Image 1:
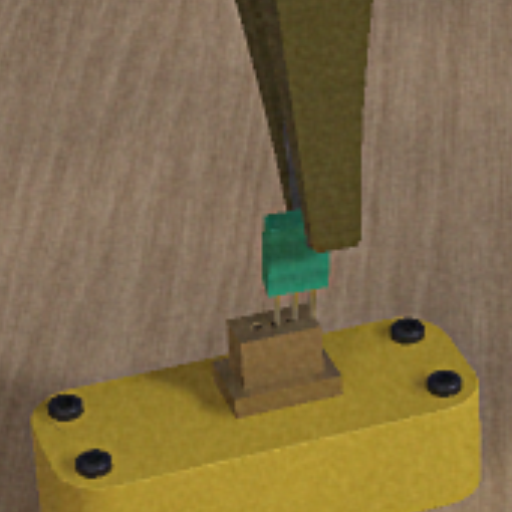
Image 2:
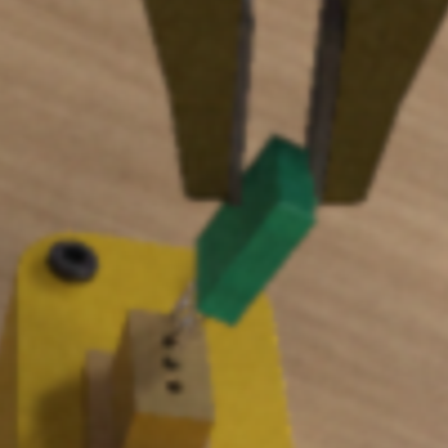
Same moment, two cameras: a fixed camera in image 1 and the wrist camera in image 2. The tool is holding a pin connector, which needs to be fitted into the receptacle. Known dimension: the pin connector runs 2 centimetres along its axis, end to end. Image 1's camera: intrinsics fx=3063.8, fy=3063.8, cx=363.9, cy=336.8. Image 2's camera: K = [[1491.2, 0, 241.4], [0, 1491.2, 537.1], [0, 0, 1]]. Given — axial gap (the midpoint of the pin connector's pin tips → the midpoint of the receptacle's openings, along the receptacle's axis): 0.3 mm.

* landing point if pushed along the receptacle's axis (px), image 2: [173, 338]
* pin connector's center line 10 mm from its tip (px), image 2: [233, 257]

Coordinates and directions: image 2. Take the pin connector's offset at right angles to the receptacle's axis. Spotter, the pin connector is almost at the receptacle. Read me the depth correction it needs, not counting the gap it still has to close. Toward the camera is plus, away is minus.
+2.9 mm

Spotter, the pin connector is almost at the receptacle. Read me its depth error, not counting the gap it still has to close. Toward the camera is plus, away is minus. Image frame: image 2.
-2.9 mm

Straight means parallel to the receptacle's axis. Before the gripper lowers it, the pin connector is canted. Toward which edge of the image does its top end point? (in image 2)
Right
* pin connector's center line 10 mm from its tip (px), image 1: [295, 267]
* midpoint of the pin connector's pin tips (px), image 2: [174, 336]
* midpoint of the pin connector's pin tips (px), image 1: [294, 318]

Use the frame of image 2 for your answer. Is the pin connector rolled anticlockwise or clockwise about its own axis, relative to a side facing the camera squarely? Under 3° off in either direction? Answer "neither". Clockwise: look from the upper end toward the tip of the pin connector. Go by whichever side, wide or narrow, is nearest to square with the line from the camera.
anticlockwise
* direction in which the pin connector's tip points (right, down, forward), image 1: [-0.04, 0.69, 0.72]
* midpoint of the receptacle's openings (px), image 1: [273, 323]
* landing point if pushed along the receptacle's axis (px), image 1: [294, 320]
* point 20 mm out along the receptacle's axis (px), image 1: [266, 199]
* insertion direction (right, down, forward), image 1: [0.04, 0.84, 0.54]
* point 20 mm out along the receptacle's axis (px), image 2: [238, 179]
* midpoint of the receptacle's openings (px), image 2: [171, 363]

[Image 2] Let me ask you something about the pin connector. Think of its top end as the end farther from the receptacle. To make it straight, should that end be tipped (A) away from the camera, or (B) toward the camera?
B

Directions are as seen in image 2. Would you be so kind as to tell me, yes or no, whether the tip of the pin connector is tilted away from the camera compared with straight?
No

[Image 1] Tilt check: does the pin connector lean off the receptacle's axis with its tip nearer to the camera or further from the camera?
further

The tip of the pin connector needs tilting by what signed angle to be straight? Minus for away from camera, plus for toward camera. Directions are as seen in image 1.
+14°
